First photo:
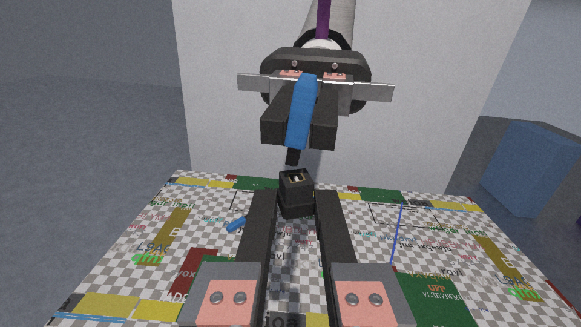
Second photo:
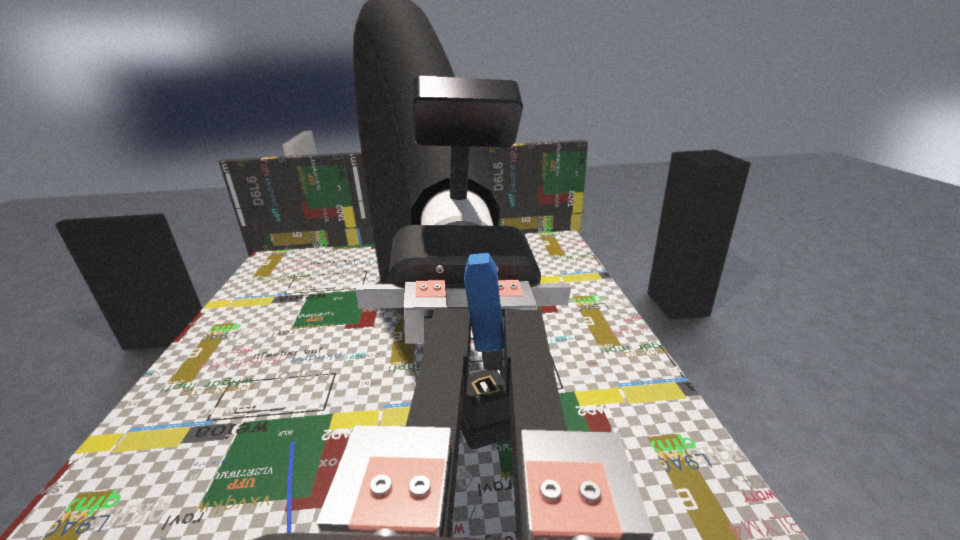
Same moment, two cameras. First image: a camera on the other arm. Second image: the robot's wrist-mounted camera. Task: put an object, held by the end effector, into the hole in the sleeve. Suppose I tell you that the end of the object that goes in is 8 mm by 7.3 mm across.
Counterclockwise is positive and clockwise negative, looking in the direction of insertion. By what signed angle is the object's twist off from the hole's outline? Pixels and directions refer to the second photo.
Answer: -24°
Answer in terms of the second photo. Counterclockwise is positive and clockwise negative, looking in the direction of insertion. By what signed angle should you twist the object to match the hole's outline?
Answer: +24°
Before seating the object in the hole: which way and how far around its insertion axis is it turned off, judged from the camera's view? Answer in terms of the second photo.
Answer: clockwise 24°
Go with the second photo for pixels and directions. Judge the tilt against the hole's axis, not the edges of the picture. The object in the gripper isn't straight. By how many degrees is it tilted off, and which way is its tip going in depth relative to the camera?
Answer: 4°, tip away from the camera
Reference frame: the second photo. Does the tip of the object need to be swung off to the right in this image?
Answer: No.
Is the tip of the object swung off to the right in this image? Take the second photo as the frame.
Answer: Yes.
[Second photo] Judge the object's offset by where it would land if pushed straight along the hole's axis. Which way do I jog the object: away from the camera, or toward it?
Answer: toward
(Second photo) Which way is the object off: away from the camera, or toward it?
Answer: away
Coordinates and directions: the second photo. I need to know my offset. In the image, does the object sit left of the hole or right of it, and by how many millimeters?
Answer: Right of it, 2.7 mm
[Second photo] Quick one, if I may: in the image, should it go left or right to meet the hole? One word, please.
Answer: left
